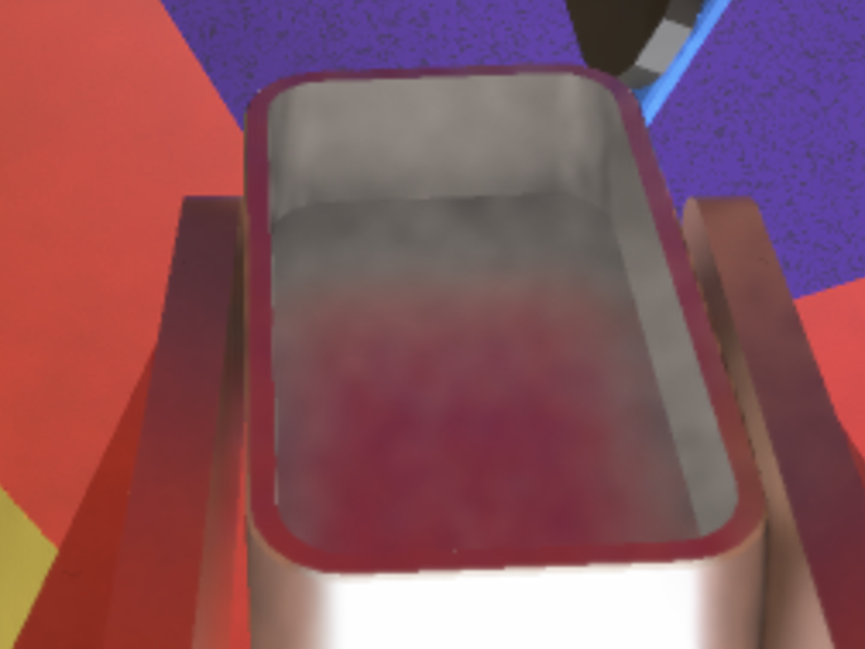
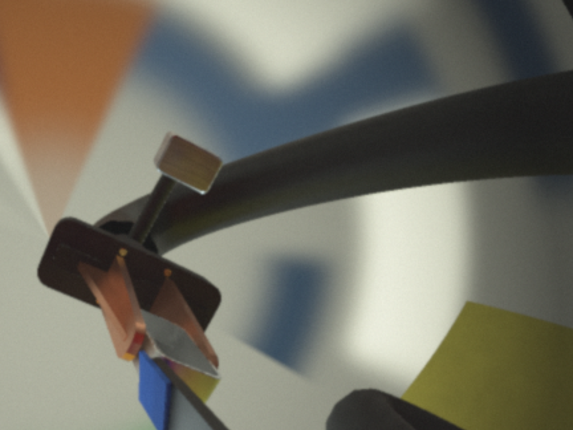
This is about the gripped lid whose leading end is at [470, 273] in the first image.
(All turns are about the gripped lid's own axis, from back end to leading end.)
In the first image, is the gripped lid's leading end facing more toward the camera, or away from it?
toward
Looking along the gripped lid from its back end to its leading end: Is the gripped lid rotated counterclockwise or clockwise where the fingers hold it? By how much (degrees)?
3° clockwise
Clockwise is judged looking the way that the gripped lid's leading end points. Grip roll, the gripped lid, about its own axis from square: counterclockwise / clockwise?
clockwise
